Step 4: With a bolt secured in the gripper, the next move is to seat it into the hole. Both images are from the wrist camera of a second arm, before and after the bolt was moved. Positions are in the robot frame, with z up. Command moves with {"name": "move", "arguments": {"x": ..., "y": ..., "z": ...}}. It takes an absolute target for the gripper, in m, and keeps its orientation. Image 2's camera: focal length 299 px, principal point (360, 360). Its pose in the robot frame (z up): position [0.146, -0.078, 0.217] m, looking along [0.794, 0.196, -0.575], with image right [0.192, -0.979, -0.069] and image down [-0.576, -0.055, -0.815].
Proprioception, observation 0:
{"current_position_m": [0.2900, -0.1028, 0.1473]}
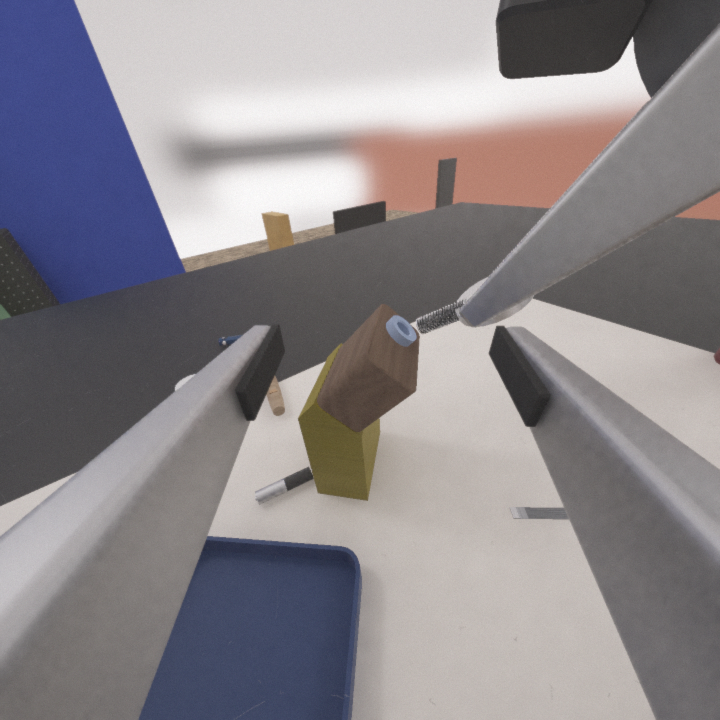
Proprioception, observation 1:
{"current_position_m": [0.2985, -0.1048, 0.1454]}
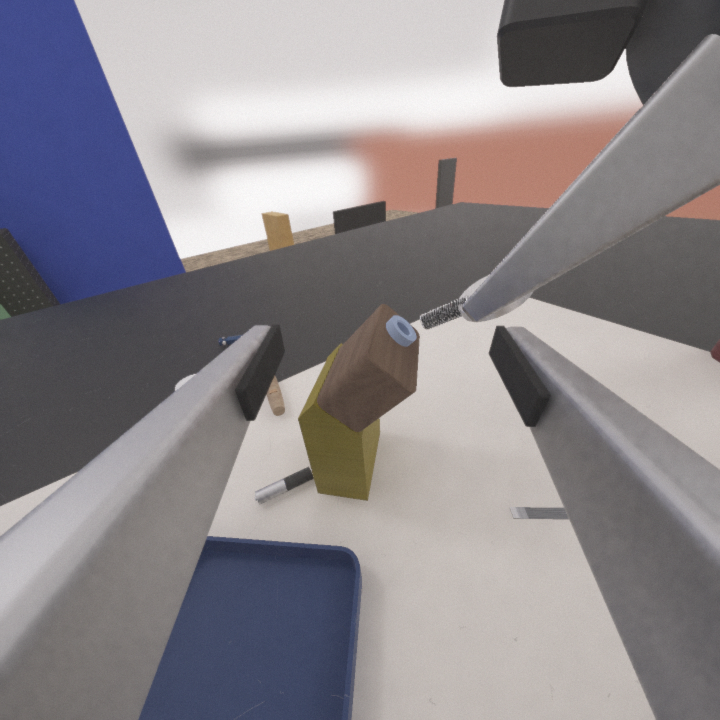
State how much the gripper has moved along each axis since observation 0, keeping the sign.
[0.0085, -0.0020, -0.0019]
